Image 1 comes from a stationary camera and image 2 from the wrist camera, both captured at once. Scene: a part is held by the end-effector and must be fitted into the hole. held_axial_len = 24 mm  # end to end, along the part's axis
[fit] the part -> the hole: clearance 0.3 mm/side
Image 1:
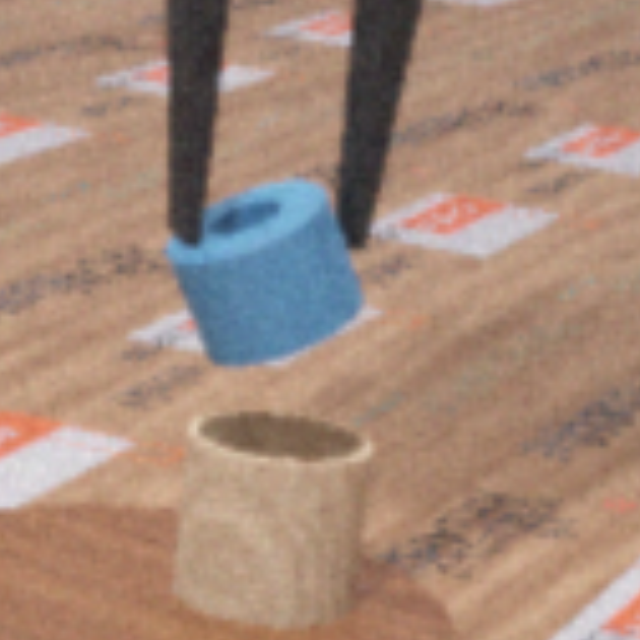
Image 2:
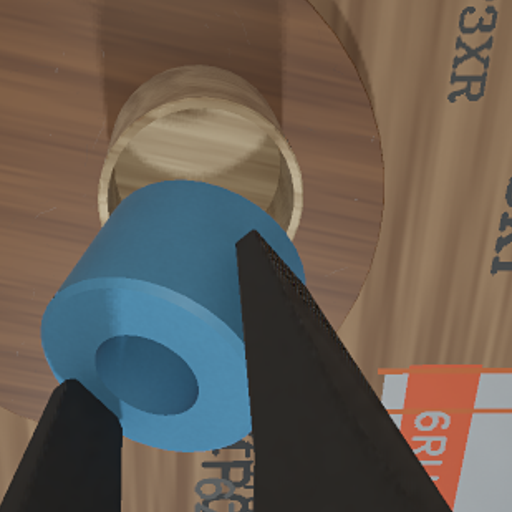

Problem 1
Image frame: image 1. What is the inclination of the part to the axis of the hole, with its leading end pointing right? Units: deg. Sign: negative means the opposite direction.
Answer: 25

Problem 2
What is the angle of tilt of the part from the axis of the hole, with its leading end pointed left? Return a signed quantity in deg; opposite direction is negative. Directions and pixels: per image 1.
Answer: -25

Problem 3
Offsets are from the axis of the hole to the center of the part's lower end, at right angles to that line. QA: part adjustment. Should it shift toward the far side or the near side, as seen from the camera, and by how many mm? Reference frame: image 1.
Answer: Far side, 3.1 mm

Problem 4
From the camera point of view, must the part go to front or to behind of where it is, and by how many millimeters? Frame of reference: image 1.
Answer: To behind, 3.1 mm

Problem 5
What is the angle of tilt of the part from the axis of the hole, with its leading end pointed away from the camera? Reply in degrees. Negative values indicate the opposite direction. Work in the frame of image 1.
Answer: 9

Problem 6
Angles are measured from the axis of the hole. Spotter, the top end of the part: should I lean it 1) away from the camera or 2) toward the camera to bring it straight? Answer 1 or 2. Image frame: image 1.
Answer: 1

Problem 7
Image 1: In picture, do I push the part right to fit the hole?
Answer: Yes

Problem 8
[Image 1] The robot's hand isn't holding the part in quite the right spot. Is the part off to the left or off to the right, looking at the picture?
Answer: It's off to the left.
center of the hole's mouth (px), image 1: (281, 436)
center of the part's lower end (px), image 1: (284, 325)
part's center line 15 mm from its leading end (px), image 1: (259, 259)
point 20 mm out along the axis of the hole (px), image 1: (291, 340)
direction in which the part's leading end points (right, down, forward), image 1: [0.35, 0.84, 0.41]
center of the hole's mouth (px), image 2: (200, 203)
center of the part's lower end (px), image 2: (201, 271)
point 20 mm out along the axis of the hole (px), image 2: (204, 242)
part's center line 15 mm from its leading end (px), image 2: (168, 333)
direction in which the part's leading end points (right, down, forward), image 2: [0.35, -0.68, 0.65]
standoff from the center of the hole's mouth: 23.7 mm
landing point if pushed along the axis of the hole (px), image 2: (197, 222)
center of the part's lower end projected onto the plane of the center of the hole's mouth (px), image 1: (272, 439)

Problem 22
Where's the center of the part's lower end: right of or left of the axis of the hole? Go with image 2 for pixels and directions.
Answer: left
